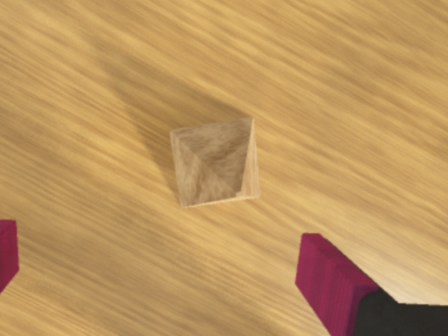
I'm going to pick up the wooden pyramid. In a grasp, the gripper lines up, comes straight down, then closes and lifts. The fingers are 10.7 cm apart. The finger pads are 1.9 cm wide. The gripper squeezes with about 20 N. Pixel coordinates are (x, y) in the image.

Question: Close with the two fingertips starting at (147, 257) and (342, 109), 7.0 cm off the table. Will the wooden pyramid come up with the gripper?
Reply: No.
